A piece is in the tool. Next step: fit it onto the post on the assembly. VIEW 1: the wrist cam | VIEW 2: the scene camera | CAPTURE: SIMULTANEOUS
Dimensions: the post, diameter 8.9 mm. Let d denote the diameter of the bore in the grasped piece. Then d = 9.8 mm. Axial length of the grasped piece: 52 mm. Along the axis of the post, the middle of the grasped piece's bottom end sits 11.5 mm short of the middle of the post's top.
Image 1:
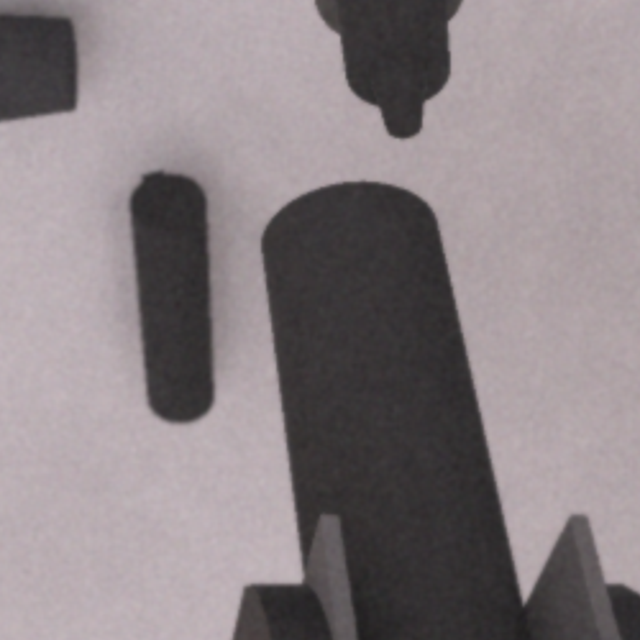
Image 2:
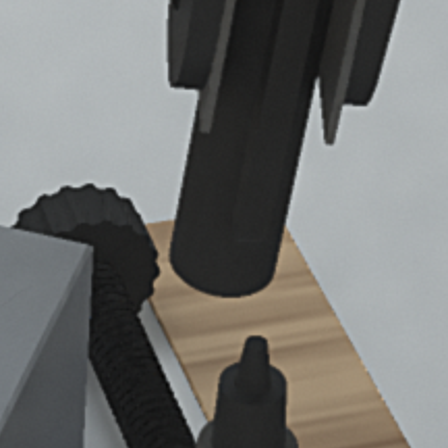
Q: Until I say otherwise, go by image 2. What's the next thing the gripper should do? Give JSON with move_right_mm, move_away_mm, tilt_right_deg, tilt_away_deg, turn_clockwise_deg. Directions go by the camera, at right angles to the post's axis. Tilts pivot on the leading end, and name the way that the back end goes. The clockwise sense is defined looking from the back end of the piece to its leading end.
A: {"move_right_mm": 4.7, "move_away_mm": 0.4, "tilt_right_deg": -6, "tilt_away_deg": 2, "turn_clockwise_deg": 0}
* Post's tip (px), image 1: [403, 126]
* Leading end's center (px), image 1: [348, 235]
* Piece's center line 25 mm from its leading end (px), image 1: [405, 560]
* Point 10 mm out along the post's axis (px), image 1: [414, 225]
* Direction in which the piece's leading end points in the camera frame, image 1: [0.00, -0.74, 0.67]
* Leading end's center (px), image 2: [221, 263]
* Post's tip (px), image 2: [256, 342]
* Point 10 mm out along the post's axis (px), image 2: [262, 274]
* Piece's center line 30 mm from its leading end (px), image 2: [263, 55]
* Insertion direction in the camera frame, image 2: [-0.04, 0.83, 0.55]
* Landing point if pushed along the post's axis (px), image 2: [215, 341]
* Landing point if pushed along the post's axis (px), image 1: [340, 121]

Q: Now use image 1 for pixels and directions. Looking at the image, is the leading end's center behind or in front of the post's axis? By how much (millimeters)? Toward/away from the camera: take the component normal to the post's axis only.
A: In front, 1.1 mm

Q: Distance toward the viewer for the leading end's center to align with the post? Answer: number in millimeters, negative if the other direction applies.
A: -1.1
